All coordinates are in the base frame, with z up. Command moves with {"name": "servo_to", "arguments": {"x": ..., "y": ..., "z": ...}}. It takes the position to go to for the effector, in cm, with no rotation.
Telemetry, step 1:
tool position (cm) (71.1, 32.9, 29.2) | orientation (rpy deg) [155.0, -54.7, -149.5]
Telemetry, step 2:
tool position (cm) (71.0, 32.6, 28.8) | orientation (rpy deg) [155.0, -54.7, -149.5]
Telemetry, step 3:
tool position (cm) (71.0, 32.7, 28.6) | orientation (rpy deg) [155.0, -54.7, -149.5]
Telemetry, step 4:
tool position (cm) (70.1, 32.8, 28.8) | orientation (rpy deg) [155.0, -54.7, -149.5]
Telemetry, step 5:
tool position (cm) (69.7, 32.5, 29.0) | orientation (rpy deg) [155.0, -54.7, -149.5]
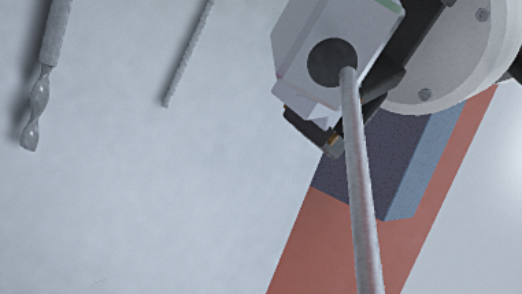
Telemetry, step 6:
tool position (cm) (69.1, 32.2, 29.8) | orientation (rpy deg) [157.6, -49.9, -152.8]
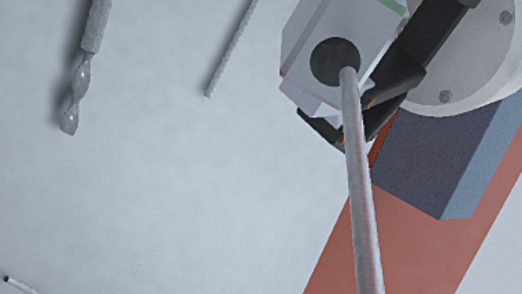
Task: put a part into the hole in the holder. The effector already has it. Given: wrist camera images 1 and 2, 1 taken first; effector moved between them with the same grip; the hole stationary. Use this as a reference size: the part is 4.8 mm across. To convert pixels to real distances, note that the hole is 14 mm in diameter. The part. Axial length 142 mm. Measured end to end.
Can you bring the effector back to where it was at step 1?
{"name": "servo_to", "arguments": {"x": 71.1, "y": 32.9, "z": 29.2}}
